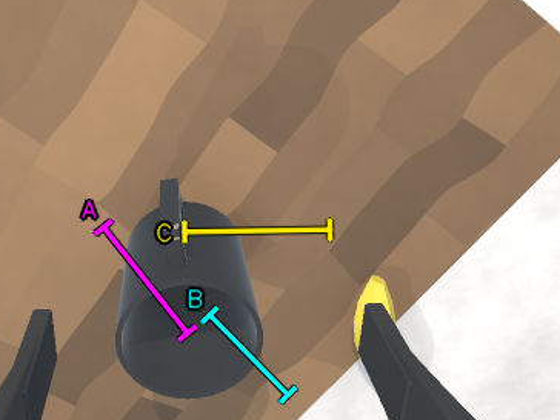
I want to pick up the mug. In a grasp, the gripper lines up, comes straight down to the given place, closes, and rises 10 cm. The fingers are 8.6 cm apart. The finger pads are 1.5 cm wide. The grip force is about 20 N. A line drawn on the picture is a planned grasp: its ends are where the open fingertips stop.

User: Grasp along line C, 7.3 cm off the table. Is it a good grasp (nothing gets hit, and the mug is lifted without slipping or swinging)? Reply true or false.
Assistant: false
